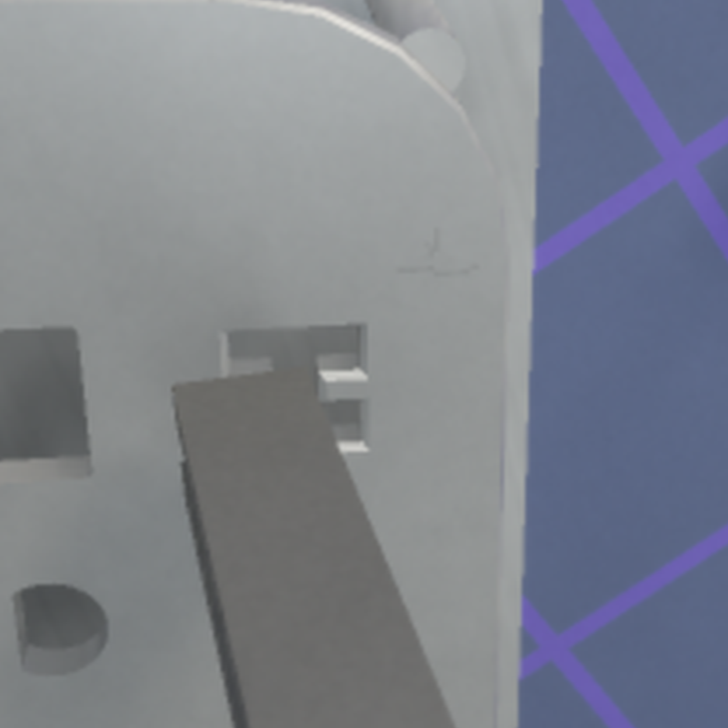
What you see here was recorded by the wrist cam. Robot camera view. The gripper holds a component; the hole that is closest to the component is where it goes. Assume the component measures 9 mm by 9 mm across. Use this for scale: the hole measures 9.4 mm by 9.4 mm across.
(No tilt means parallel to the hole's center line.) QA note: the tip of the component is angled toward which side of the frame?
Left
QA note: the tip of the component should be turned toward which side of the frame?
Right
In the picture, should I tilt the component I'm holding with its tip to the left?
No
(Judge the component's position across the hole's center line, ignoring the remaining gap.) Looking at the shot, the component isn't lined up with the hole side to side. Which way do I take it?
Right
